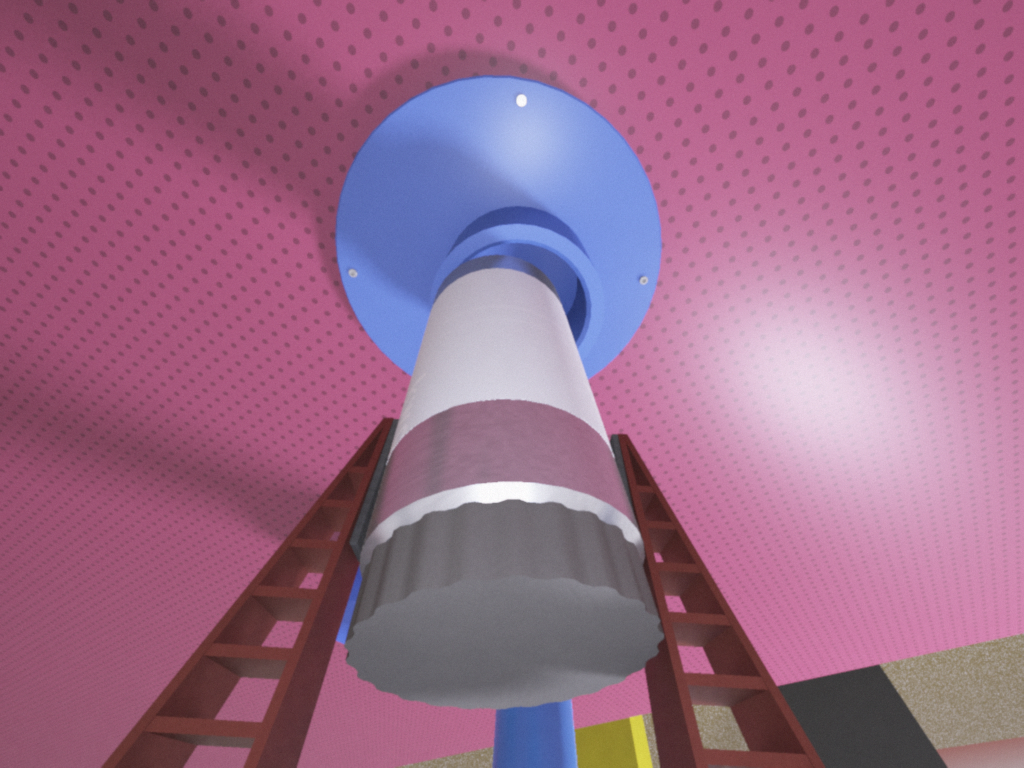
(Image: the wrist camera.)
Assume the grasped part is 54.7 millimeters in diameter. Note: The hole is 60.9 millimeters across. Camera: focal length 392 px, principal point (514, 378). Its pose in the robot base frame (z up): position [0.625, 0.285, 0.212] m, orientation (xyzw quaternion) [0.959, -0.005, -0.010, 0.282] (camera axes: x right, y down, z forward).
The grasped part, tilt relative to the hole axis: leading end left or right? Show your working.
Leading end at (497, 316)
50 mm back along its center line: (499, 385)
If it were straight, that would be at (489, 379)
The difference has a component of 10.6 px right
At about 3.09 px/mm, that's 10.6 / 3.09 = 3.4 mm
Its tail end leans asin(3.4 / 50) = 4° that way, so its leading end points left
Answer: left
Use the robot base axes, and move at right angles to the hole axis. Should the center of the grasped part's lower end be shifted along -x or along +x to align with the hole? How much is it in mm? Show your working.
Move right ≈ 8.3 mm, along [1.00, -0.10, 0.00]
Move to the far side ≈ -0.3 mm, along [-0.10, -1.00, 0.00]
x: 8.3 × 1.0 + -0.3 × -0.1 = 8.3 mm
Answer: +x, 8.3 mm
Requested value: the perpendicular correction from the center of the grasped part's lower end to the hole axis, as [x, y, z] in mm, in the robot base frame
[8.3, -0.6, 0.0]
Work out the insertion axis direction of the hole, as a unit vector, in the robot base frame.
[0.00, 0.00, -1.00]
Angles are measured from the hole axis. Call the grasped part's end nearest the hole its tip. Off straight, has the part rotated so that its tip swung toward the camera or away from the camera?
Toward the camera
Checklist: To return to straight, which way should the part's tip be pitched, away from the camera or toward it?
The tip should be pitched 2° away from the camera.
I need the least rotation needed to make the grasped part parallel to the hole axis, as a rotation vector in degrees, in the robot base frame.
[-3, -4, 0]
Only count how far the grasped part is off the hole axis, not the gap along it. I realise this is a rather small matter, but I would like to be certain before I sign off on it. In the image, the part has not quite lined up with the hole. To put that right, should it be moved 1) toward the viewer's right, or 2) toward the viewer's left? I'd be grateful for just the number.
1
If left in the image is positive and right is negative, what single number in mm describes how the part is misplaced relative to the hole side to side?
+8.3 mm
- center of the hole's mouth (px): (516, 315)
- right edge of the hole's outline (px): (586, 321)
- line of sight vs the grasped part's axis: 26°
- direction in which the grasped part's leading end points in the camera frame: [-0.05, -0.58, 0.81]
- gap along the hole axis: 2.2 mm
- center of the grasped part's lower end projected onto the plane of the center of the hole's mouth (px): (497, 314)
